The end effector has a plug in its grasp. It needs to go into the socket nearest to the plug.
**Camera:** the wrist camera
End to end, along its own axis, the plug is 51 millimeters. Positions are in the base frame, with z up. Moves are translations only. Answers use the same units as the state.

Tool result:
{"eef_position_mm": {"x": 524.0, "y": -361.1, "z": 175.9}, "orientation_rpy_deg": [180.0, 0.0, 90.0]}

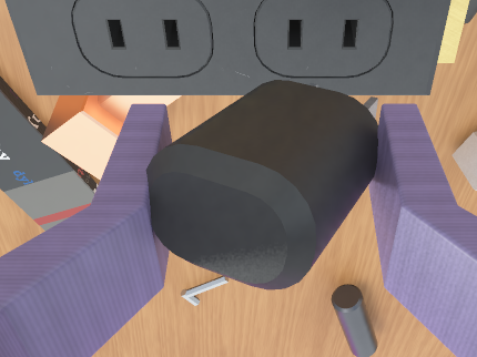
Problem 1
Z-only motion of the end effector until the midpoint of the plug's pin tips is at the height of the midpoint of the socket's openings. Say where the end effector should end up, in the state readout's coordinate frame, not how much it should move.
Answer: {"x": 524.0, "y": -361.1, "z": 152.2}
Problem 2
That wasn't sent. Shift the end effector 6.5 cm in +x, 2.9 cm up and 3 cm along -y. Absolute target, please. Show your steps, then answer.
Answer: Now at {"x": 524.0, "y": -361.1, "z": 175.9}
Move by {"x": 65.0, "y": -30.0, "z": 29.0}
x: 524.0 + 65.0 = 589.0
y: -361.1 - 30.0 = -391.1
z: 175.9 + 29.0 = 204.9
Final answer: {"x": 589.0, "y": -391.1, "z": 204.9}
